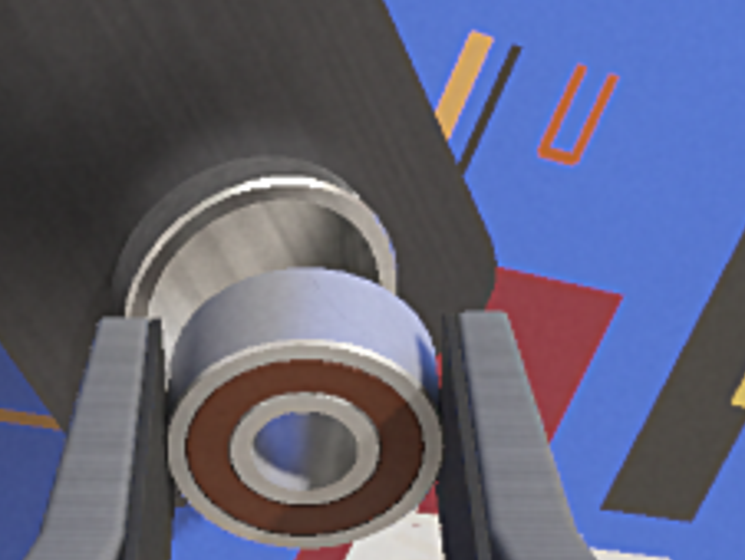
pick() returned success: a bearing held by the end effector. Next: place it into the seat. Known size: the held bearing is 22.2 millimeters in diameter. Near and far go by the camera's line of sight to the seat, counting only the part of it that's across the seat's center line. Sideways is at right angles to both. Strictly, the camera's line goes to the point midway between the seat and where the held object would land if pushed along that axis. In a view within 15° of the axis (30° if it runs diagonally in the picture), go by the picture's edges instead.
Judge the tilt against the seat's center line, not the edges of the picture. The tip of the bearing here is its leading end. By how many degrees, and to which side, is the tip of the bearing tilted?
21° to the right
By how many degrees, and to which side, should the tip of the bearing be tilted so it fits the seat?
21° to the left
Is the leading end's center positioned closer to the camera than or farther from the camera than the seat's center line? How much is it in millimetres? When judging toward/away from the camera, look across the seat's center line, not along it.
2.6 mm closer
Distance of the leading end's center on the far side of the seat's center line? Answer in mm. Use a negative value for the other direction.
-2.6
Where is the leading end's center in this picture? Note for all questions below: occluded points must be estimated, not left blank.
[303, 375]
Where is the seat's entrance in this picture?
[265, 311]
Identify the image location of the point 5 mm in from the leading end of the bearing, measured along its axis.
[304, 415]
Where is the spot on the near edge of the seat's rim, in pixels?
[206, 225]
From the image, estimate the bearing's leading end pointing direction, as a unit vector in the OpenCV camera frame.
[0.01, -0.56, 0.83]
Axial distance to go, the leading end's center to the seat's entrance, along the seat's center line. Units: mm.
13.8 mm
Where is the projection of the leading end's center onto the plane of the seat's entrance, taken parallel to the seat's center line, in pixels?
[248, 295]
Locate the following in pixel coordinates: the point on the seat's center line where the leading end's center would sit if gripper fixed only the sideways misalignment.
[321, 391]
